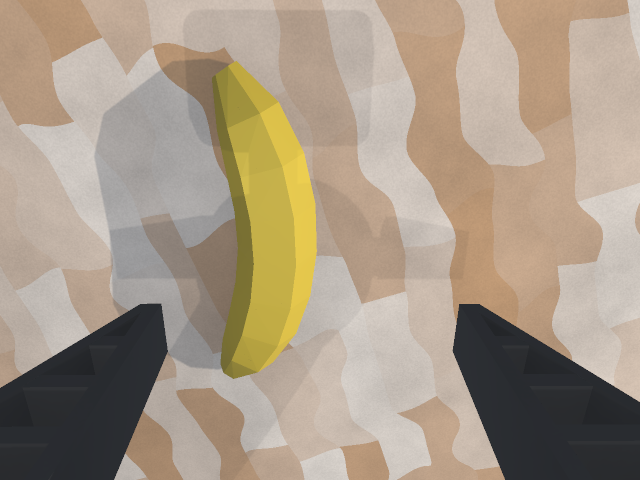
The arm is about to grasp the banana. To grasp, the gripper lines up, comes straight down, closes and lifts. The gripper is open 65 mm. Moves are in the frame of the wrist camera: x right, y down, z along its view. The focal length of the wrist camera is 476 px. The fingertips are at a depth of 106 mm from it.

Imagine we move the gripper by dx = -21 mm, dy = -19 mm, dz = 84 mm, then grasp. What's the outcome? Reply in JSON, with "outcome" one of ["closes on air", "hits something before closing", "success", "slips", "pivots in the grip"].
{"outcome": "success"}

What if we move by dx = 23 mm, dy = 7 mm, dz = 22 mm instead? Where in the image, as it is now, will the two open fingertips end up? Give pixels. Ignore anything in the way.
(276, 337) and (516, 337)
